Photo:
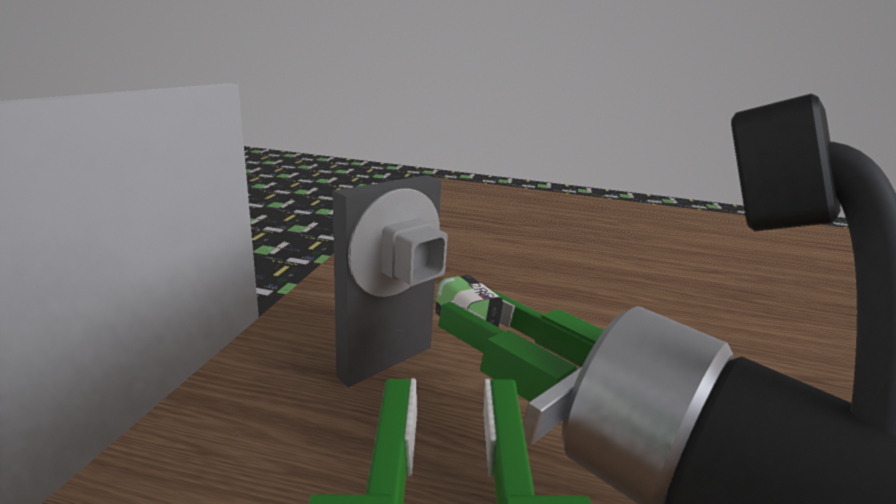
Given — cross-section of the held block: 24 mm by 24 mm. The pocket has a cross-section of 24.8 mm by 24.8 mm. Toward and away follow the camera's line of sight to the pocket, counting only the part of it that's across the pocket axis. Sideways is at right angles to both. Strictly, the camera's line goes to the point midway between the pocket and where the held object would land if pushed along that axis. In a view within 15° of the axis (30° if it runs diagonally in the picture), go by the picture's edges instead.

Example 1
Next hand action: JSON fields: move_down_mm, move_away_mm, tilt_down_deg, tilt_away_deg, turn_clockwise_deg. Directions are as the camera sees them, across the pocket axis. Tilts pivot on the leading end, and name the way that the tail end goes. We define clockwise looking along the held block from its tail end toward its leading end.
{"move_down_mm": -11.9, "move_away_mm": -7.3, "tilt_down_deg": -7, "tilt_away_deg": 9, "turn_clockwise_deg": -3}

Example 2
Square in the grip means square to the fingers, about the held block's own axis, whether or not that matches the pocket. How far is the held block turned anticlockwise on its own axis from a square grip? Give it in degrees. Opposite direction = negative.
6
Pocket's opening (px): (429, 259)
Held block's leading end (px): (454, 295)
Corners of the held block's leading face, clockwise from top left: (439, 279), (473, 273), (467, 309), (434, 316)
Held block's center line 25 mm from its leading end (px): (479, 315)
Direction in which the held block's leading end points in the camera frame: [-0.54, -0.36, 0.76]
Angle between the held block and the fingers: 15°
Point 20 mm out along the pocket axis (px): (452, 270)
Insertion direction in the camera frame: [-0.69, -0.31, 0.65]
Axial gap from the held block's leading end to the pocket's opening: 23.8 mm
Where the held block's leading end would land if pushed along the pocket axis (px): (427, 280)
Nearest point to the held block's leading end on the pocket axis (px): (456, 273)
